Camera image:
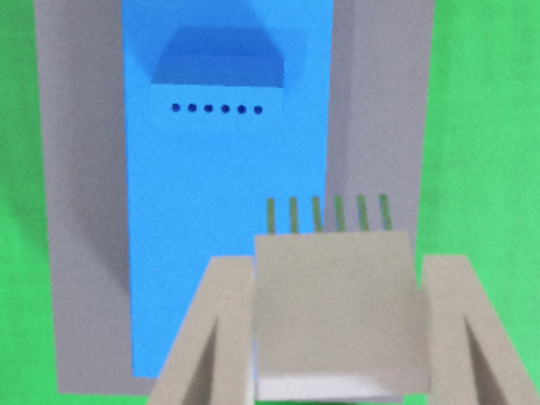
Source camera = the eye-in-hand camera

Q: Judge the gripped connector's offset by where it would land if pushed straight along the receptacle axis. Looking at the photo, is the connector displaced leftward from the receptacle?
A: No

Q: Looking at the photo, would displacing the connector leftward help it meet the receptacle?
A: Yes

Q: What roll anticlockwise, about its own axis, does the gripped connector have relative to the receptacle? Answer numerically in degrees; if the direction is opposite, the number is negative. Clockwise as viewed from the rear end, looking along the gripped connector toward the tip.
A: 2

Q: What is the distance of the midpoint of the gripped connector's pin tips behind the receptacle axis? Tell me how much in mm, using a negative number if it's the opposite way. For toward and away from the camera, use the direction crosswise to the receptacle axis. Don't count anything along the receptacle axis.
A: -8

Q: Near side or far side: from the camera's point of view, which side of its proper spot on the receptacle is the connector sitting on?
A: Near side

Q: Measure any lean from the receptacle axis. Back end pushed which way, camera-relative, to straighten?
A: Toward the camera.

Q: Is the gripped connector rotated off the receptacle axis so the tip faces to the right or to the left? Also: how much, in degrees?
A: Left, 4°

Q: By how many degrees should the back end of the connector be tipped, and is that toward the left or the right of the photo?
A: 4°, toward the left.

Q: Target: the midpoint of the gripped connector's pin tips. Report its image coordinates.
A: (326, 198)

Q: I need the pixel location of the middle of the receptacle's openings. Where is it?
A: (216, 108)

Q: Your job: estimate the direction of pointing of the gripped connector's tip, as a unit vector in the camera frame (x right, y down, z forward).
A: [-0.04, -0.57, 0.82]

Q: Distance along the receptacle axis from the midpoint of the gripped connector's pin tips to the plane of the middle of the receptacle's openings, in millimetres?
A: 43 mm

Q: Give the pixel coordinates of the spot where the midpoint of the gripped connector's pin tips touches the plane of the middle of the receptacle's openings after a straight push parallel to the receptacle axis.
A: (320, 67)

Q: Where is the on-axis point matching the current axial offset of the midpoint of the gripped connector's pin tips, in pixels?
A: (187, 250)
